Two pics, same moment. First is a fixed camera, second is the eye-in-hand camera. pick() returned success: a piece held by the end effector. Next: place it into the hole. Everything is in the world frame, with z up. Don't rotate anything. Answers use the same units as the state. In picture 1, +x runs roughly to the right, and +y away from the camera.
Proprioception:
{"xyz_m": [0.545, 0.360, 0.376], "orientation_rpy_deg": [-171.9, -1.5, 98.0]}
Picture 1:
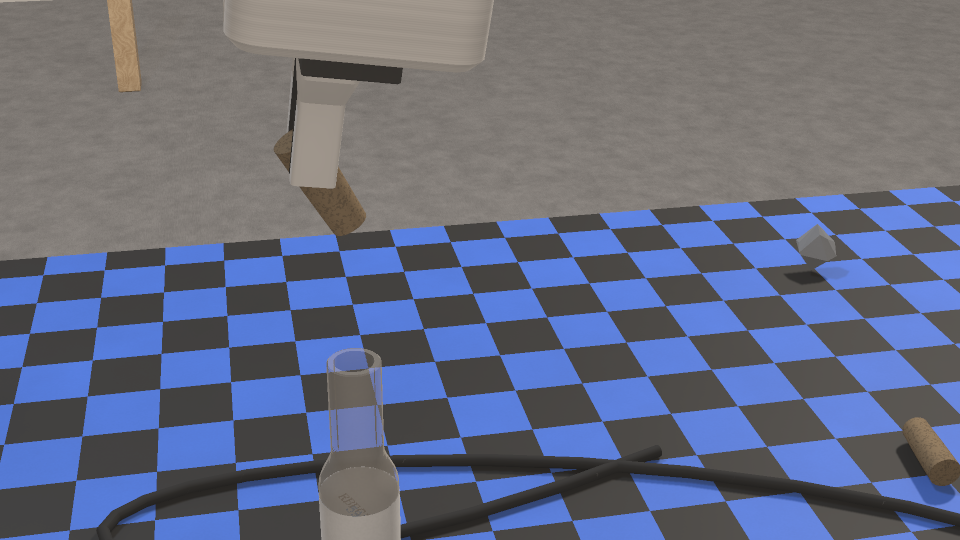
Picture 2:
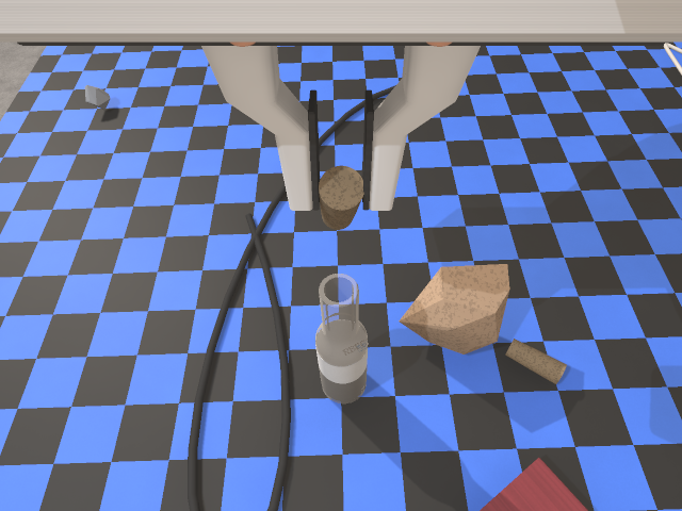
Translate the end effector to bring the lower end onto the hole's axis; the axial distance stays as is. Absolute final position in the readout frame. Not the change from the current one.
[0.545, 0.361, 0.376]
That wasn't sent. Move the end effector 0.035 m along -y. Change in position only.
[0.000, -0.035, 0.000]
